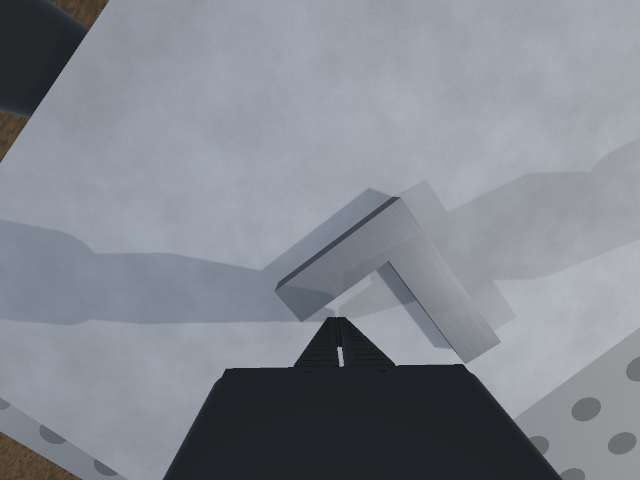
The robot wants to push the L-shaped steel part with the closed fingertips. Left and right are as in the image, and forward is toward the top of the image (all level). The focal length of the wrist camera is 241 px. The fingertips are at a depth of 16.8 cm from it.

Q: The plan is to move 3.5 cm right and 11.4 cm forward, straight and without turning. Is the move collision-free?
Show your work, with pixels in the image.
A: Path of the gripper's tip: [336, 322] to [397, 150]
Height above the table: 0.6 cm to 0.6 cm
After 1.6 cm, a finger hits the L-shaped steel part at [331, 301].
Answer: No.
